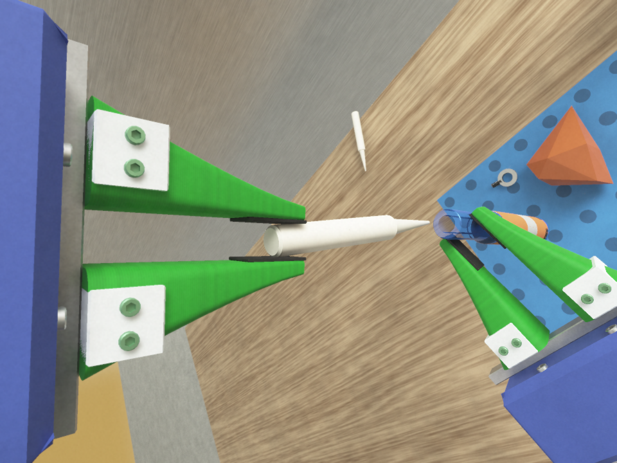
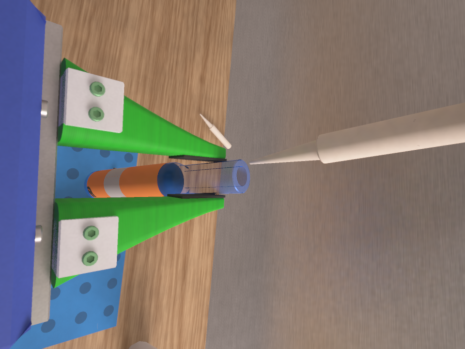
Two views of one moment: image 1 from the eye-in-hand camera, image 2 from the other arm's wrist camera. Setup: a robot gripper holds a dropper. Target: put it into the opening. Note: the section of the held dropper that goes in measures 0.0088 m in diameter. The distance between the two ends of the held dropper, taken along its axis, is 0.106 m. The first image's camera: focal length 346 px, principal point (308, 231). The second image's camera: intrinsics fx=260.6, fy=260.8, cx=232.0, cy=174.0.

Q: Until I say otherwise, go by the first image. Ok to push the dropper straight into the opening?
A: Not yet. Swing the dropper's tail end 6° up in the image, pivoting on its tip. Move the dropper 1.09 cm closer to the camera. Then push it straight in.
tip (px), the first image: (428, 222)
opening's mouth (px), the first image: (446, 224)
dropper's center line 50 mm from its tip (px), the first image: (370, 229)
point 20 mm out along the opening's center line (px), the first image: (425, 222)
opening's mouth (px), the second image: (242, 176)
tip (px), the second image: (250, 162)
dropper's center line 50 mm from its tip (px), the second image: (354, 143)
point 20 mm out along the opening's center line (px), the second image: (280, 173)
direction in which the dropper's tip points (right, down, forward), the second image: [-0.78, 0.12, 0.62]
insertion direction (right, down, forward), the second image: [-0.83, 0.06, 0.55]
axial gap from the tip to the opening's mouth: 0.03 cm
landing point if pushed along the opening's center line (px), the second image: (249, 162)
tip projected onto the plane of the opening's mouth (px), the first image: (428, 222)
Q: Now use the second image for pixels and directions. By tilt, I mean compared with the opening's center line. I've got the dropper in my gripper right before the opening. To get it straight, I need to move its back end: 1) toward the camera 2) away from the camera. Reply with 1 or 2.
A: 2
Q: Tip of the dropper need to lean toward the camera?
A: Yes
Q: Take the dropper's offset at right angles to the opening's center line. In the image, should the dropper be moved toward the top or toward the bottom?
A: Bottom
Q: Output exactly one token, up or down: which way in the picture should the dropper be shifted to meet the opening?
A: down
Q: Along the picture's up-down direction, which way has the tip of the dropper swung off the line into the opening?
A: Downward
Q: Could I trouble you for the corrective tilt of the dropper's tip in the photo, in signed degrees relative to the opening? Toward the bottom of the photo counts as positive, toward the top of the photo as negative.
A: -4°
